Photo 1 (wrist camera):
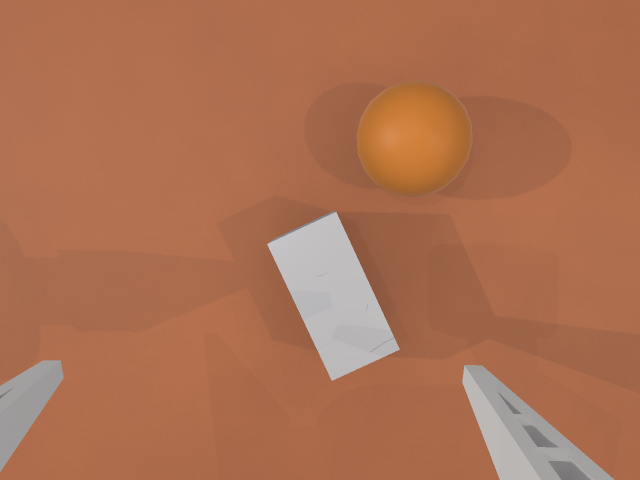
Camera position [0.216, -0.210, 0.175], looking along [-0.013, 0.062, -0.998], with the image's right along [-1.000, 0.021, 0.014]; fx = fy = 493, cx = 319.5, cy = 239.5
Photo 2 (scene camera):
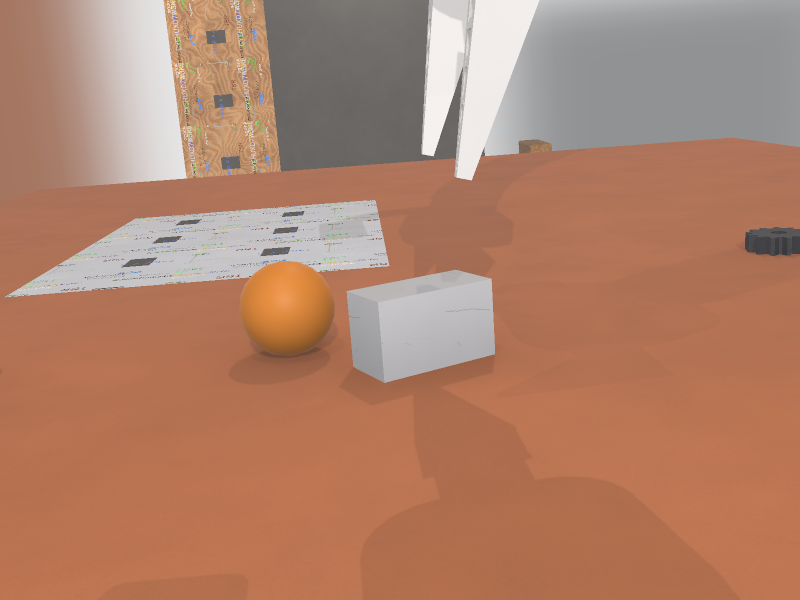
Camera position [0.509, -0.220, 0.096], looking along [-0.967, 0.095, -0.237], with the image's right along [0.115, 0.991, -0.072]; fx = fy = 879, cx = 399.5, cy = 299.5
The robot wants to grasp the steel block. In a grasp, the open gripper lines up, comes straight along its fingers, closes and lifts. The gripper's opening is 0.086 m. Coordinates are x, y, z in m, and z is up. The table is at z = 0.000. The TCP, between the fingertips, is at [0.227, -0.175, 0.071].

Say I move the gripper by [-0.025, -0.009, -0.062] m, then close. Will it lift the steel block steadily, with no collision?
Yes.

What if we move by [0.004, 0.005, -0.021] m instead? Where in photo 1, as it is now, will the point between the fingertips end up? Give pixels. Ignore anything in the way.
[257, 365]

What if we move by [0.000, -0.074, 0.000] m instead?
[254, 20]

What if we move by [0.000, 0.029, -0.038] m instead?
[279, 425]

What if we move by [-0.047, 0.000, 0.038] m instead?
[572, 451]
